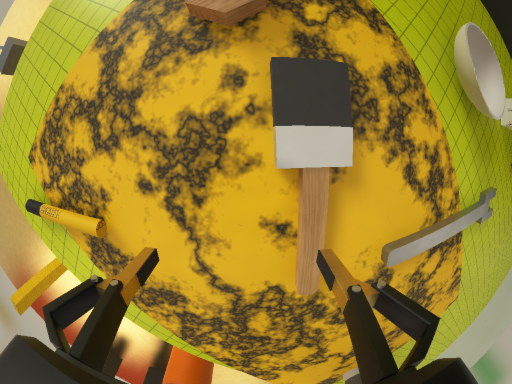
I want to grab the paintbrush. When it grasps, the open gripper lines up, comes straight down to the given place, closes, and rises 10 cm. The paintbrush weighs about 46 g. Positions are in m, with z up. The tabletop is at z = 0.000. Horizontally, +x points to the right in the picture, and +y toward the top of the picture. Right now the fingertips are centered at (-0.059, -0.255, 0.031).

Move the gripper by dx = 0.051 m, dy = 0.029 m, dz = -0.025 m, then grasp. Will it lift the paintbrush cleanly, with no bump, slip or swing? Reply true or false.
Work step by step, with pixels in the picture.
Open fingertips: (235, 201) and (371, 199)
Their height above the table: 0.005 m
Way in: clear.
The fingers overlap it by 0.007 m from their tips.
Width at the pads: 0.017 m
Once gripped, the pads press on it head-on.
Weight: about 46 g
Center of mass: (313, 163), 0.026 m horizontally from the middle of where it's gripped
The pads can hold that.
Answer: true
